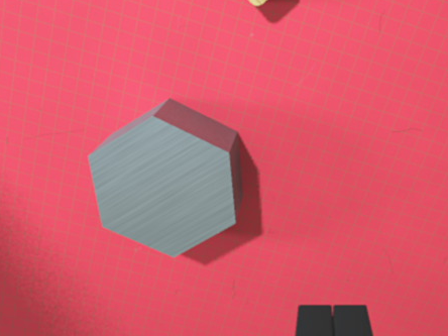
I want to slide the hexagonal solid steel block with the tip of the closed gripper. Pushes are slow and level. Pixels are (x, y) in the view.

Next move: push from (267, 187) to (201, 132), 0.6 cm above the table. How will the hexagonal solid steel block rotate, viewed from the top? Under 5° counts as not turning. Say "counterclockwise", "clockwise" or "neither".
counterclockwise
